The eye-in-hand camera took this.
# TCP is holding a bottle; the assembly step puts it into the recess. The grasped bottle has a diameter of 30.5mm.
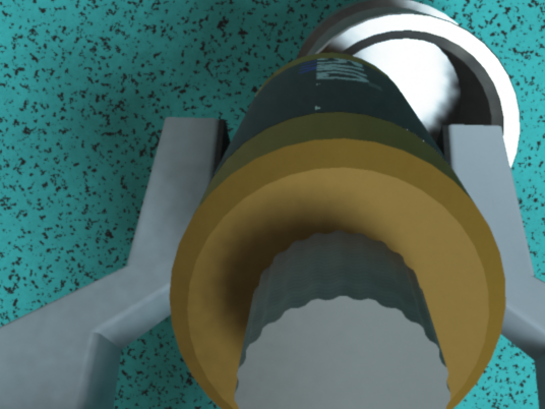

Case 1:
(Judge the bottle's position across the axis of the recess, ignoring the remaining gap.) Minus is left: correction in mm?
14.5 mm
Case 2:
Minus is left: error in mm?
-14.5 mm
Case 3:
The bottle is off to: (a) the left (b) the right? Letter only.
a
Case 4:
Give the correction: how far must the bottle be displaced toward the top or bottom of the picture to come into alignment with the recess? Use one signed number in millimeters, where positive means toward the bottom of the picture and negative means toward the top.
+0.9 mm
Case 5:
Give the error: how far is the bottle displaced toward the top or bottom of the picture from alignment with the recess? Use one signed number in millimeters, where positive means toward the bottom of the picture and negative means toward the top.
-0.9 mm
